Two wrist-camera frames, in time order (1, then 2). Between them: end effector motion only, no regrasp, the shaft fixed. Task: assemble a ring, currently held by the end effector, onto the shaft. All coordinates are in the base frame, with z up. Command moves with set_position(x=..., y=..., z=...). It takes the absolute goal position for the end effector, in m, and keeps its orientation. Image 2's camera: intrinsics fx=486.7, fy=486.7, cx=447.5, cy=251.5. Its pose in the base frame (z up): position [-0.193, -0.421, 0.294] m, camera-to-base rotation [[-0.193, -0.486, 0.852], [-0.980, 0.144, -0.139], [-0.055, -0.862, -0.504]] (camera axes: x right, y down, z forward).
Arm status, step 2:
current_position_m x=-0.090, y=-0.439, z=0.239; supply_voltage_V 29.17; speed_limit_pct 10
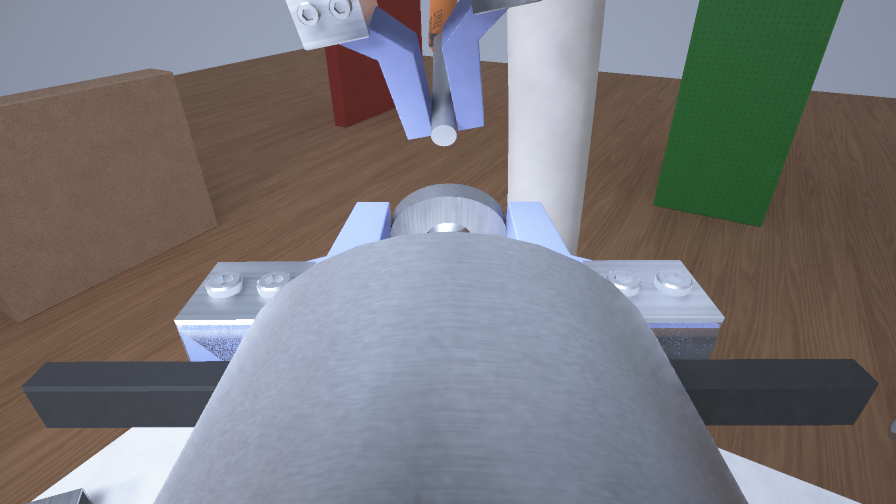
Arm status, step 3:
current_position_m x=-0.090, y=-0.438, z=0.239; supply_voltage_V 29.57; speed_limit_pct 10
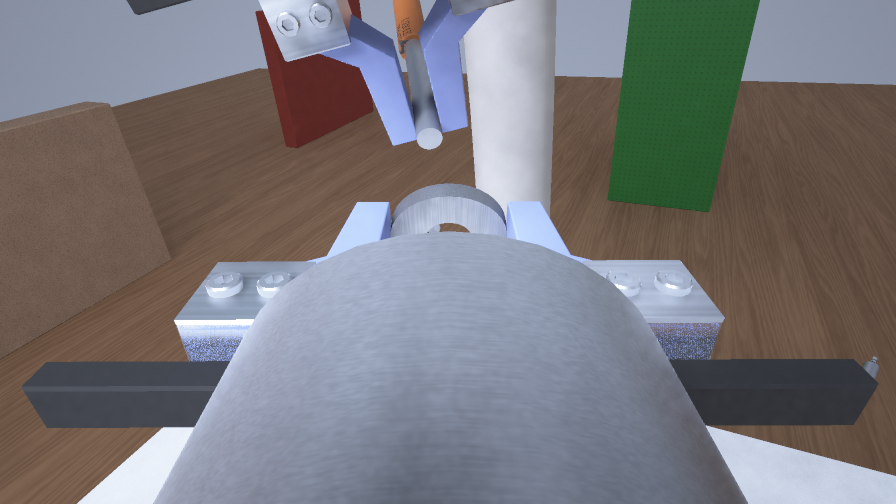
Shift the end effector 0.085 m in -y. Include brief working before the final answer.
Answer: Now at x=-0.090, y=-0.438, z=0.239
Move by x=0.000, y=-0.085, z=0.000
x: -0.090 + 0.000 = -0.090
y: -0.438 - 0.085 = -0.523
z: 0.239 + 0.000 = 0.239
Answer: set_position(x=-0.090, y=-0.523, z=0.239)

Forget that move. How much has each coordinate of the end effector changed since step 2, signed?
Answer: x=0.000, y=0.001, z=0.000
